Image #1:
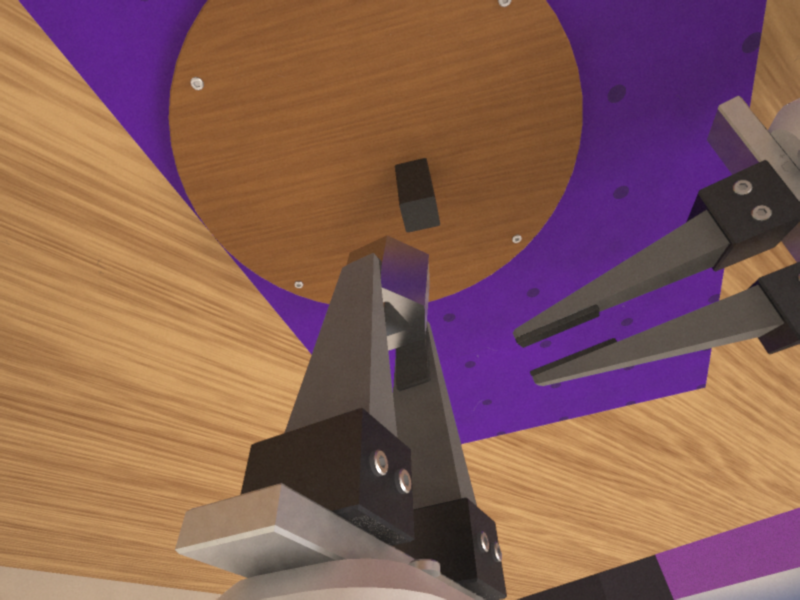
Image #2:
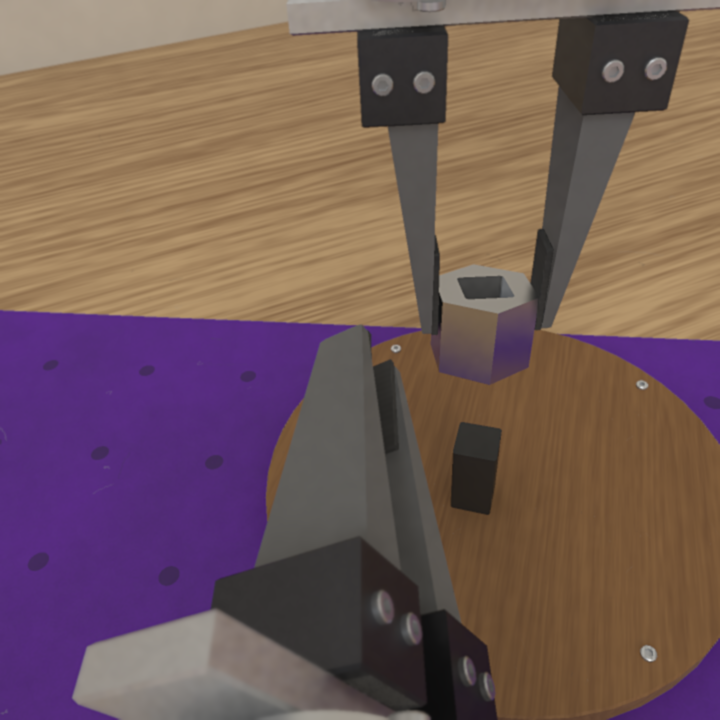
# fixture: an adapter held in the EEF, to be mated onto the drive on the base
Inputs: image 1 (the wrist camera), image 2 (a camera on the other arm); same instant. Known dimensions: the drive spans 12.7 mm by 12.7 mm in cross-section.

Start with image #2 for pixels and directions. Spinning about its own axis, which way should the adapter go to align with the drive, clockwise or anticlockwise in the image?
It should go clockwise.

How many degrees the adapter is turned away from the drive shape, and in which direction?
21° counterclockwise

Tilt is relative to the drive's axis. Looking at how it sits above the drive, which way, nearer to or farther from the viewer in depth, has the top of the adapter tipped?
Away from the viewer

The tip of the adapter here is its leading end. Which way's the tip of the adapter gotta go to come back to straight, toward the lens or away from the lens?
Away

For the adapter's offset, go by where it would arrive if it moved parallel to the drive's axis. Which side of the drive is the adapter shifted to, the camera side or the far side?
The far side, 12.9 mm.
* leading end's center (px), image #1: [390, 269]
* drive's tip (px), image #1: [420, 215]
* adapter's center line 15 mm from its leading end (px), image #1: [385, 303]
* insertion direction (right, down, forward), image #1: [-0.05, -0.70, 0.71]
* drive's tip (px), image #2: [477, 440]
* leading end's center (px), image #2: [478, 356]
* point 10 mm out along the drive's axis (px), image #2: [479, 417]
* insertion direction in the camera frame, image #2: [0.07, 0.74, 0.67]
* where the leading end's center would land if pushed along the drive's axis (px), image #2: [474, 408]
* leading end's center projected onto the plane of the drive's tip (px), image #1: [387, 229]
